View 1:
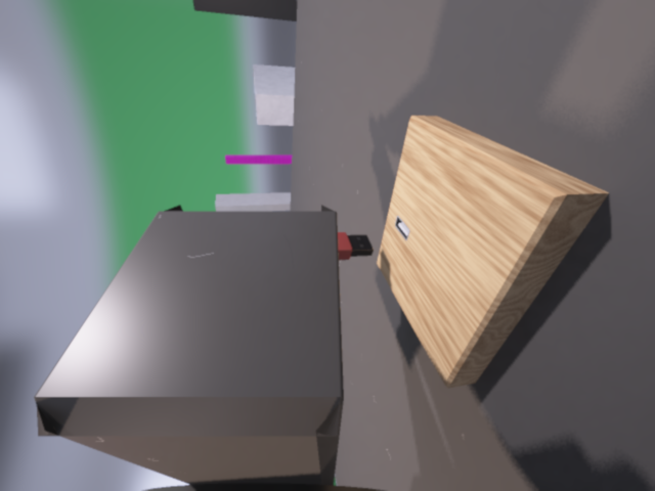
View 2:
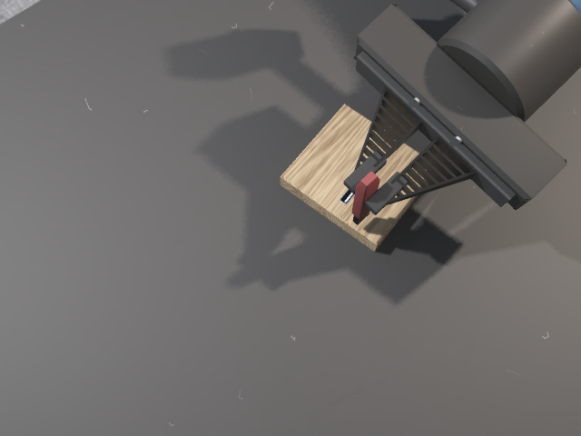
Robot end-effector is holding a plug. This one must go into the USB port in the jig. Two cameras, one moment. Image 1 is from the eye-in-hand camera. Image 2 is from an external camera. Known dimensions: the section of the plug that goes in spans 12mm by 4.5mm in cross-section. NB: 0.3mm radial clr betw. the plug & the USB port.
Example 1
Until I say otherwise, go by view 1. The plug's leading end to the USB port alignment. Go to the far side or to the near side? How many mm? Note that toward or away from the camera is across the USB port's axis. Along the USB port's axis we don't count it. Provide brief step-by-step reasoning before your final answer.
View 1: tip at (369,245), USB port at (402,227)
View 2: tip at (361,217), USB port at (348,195)
Let g be the gap along the axis, d the offset away from view 1's camera, and s the offset downward in view 1
s ≈ 7.4 mm
In view 1 it looks 16.9 mm out along the axis: 0.89 g + 0.46 d - 0.01 s = 16.9
In view 2 it looks -12.1 mm out along the axis: 0.44 g - 0.88 d + 0.18 s = -12.1
Solving: g = 8.9 mm, d = 19.7 mm
Answer: Near side, 19.7 mm
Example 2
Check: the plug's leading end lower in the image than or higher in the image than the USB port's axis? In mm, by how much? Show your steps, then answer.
Tip at (369,245), USB port at (402,227)
Gap along the axis ≈ 8.9 mm
Pushed straight in, it lands at (385,243)
Its miss has a component of 14.8 px toward the bottom of the picture
Scale that way ≈ 2.0 px/mm
Offset = 14.8 / 2.0 = 7.4 mm
Answer: Lower, 7.4 mm
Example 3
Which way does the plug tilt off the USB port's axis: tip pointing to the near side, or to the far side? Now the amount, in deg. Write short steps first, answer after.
Tip at (369,245)
10 mm back along its center line: (351,245)
If it were straight, that would be at (351,246)
The difference has a component of 0.1 px to the near side
At about 0.59 px/mm, that's 0.1 / 0.59 = 0.2 mm
Its rear end leans asin(0.2 / 10) = 1° that way, so its tip points to the far side
Answer: Far side, 1 deg
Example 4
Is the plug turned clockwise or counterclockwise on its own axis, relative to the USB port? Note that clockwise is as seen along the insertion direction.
Clockwise
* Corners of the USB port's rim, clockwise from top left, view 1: (397,216), (409,230), (406,240), (395,225)
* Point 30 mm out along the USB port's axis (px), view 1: (339,231)
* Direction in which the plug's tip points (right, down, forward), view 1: [0.97, -0.03, 0.25]
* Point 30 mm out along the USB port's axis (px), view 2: (353,175)
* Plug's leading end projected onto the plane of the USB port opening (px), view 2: (359,222)
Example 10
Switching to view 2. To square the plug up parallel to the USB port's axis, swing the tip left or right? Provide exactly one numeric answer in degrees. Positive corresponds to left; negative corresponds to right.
2
